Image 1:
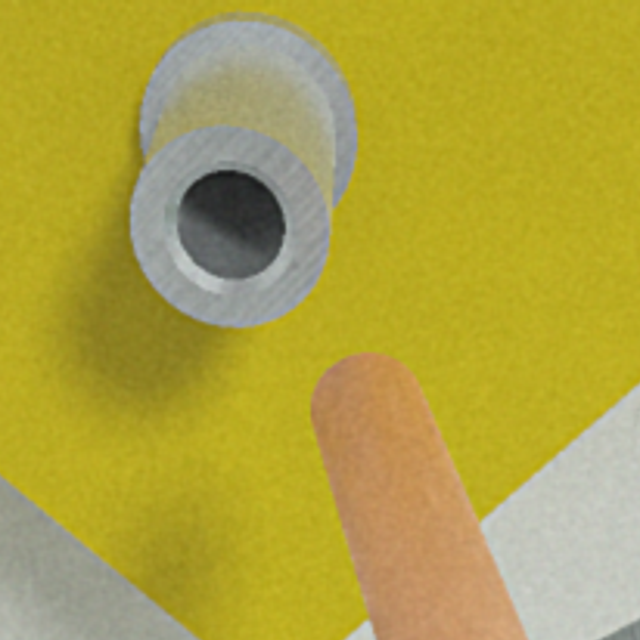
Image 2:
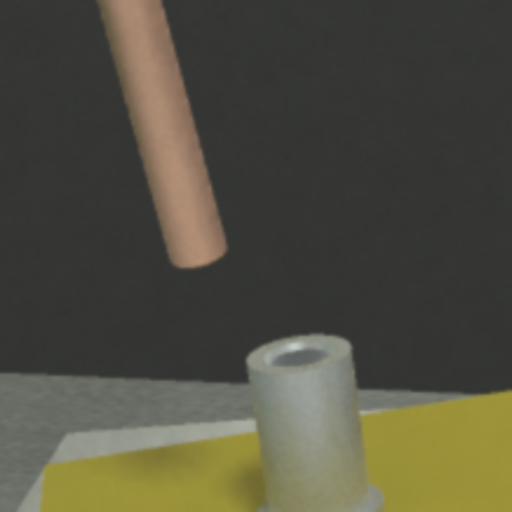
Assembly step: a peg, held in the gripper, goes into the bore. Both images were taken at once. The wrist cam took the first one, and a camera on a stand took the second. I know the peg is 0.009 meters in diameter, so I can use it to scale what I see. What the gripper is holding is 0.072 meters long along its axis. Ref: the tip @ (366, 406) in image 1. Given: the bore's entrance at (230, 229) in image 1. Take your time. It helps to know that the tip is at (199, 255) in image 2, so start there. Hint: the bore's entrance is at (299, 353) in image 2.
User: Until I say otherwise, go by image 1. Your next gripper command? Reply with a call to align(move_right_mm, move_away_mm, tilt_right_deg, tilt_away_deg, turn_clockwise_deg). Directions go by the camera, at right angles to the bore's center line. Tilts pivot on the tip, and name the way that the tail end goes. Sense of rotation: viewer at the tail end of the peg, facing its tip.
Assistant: align(-12.4, -5.5, -8, 1, 0)
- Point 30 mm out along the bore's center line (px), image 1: (202, 365)
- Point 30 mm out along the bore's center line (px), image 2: (274, 180)
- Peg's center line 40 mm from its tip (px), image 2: (135, 23)
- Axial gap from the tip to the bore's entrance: 20 mm
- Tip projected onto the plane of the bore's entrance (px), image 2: (217, 373)
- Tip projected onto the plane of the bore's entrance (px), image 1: (367, 313)
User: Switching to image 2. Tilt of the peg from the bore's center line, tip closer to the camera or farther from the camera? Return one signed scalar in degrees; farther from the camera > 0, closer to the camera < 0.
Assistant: 6
